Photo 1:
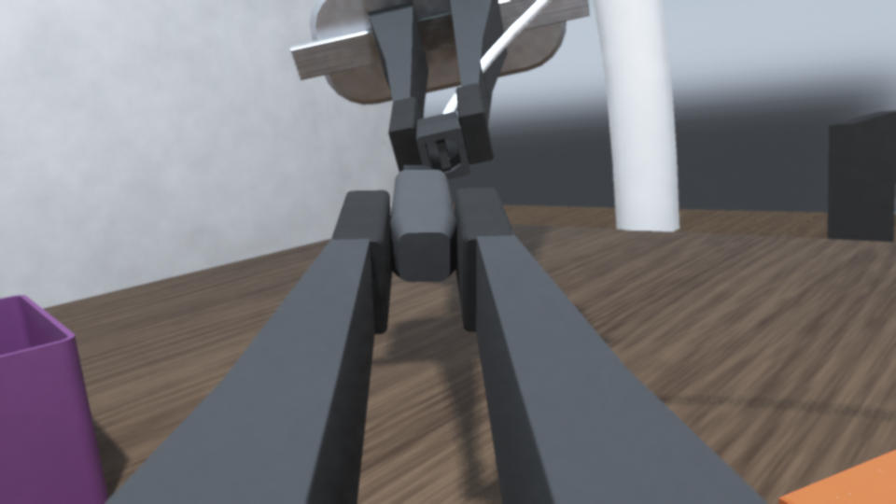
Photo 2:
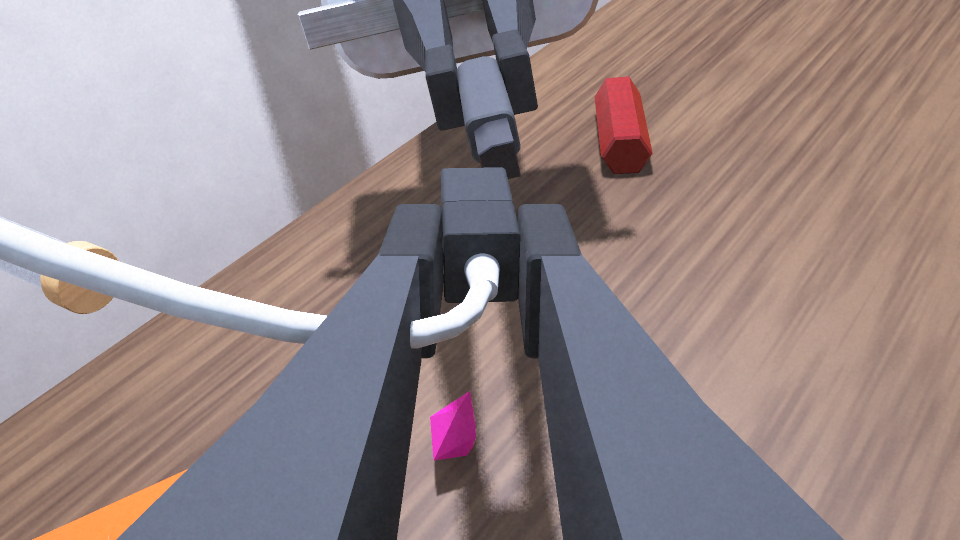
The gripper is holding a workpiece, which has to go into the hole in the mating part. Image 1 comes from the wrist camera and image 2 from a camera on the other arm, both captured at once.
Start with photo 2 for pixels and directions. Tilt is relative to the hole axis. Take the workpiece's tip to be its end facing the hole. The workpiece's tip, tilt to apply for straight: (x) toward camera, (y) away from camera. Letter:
x

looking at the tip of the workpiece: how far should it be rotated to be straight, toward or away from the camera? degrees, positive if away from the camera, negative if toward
-3°

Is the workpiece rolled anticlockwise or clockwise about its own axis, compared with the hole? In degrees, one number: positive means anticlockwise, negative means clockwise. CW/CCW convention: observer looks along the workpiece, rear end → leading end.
-13

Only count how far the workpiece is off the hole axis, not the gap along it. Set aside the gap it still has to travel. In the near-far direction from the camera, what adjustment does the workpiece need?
Move it nearer the camera.
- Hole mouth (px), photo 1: x=443, y=156
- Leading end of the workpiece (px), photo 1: x=420, y=182
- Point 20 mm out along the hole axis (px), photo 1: x=447, y=177
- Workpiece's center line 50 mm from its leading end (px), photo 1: x=423, y=251
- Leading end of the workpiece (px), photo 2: x=499, y=163
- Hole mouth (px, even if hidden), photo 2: x=473, y=199
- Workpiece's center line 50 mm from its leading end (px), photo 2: x=479, y=77
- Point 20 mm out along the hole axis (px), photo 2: x=467, y=156
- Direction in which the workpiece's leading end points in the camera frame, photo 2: [0.08, 0.56, -0.83]
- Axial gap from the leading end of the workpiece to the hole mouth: 17.4 mm
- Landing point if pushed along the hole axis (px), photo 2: x=507, y=201
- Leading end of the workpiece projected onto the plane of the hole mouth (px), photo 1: x=420, y=163
